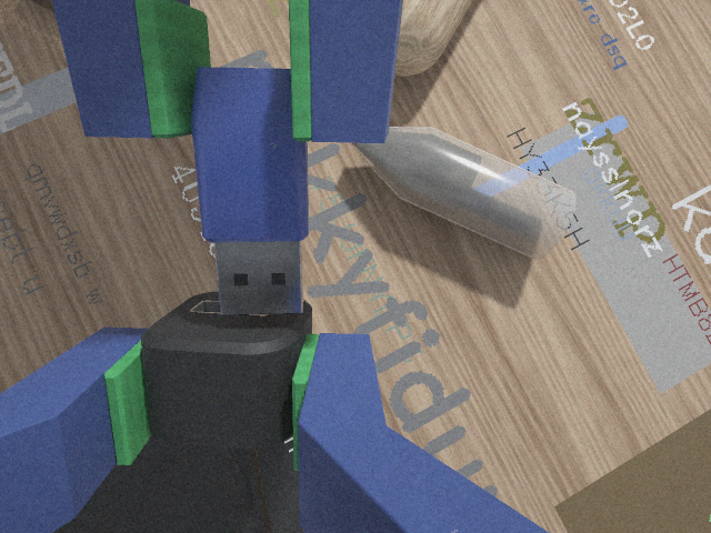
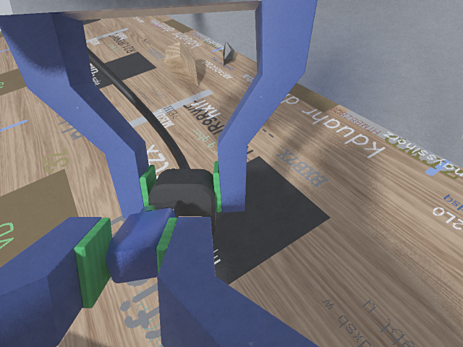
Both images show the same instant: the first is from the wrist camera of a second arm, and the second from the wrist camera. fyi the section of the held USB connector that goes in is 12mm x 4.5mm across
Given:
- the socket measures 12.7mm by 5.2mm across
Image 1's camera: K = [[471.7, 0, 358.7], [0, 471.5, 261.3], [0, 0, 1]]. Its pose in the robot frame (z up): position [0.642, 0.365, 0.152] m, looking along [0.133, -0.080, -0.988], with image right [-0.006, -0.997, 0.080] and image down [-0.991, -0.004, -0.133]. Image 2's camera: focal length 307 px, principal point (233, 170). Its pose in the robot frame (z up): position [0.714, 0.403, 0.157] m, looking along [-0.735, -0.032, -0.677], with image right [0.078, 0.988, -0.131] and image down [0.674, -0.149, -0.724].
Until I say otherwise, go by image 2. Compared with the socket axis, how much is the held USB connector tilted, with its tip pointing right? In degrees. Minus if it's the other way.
2
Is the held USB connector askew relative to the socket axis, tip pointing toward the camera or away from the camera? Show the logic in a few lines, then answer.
Tip at (161, 209)
30 mm back along its center line: (137, 257)
If it were straight, that would be at (138, 267)
The difference has a component of 9.1 px toward the camera
At about 3.27 px/mm, that's 9.1 / 3.27 = 2.8 mm
Its rear end leans asin(2.8 / 30) = 5° that way, so its tip points away from the camera
=> away
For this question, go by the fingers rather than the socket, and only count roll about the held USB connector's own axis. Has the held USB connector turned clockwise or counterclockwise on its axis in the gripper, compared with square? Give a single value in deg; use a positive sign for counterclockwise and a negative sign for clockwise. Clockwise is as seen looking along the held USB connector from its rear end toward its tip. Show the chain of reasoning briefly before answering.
Across its tip, its midline runs from (144, 212) to (179, 206)
Square in the fingers, that would run from (144, 209) to (179, 209)
So it's rolled about 10° counterclockwise
=> 10
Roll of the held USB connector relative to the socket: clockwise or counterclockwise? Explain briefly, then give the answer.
Across its tip, its midline runs from (144, 212) to (179, 206)
Matched to the socket, that would run from (144, 209) to (179, 209)
So it's rolled about 10° counterclockwise
=> counterclockwise
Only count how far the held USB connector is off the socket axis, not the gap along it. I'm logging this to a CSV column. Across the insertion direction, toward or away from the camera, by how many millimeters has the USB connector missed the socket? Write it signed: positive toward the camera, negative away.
4.5
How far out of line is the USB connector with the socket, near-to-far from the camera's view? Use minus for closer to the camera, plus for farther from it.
-4.5 mm
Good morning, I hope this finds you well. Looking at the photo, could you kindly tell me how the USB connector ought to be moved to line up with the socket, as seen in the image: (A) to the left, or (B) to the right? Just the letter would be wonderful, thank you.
B
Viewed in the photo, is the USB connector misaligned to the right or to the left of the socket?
Left
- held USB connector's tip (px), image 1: (263, 308)
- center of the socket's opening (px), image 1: (234, 308)
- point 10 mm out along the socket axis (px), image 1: (231, 250)
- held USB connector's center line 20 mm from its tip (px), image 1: (255, 176)
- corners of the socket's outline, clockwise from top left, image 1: (191, 311), (203, 301), (275, 304), (266, 315)
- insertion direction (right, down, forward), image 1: [-0.02, 0.97, 0.24]
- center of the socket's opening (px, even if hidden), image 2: (184, 223)
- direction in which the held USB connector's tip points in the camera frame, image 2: [-0.03, -0.27, 0.96]
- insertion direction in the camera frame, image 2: [-0.03, -0.36, 0.93]
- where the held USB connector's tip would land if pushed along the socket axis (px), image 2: (163, 205)
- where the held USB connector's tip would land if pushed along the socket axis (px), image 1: (263, 325)
